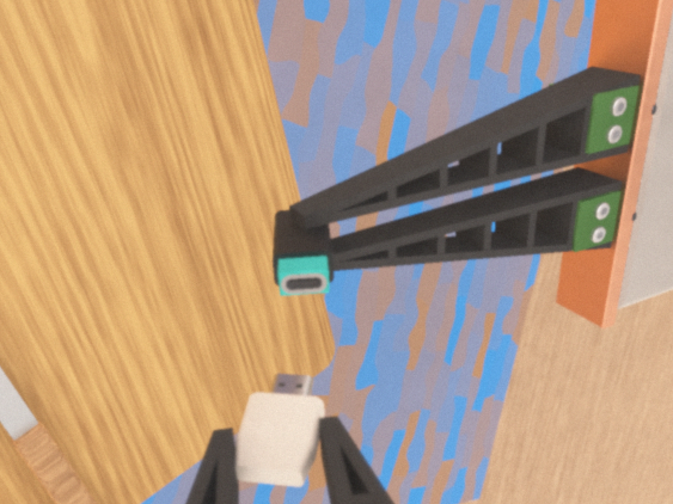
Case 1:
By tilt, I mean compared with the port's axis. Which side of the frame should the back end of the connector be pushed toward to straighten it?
Right

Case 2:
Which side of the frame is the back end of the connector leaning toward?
Left

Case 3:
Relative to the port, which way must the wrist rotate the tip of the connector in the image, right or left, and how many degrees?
Left, 11 degrees

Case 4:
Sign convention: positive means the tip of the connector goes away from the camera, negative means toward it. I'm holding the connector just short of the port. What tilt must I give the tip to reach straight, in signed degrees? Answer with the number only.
13

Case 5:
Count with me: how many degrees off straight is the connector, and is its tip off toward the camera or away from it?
13 degrees, toward the camera.

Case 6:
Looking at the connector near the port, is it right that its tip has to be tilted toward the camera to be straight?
No

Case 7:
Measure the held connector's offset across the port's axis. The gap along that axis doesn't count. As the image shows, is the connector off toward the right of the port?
No

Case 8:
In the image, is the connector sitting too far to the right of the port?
No

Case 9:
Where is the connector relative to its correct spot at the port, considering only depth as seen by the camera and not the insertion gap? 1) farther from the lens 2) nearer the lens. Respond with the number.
1

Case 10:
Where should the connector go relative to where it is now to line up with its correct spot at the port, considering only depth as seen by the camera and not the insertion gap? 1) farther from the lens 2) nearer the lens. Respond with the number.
2
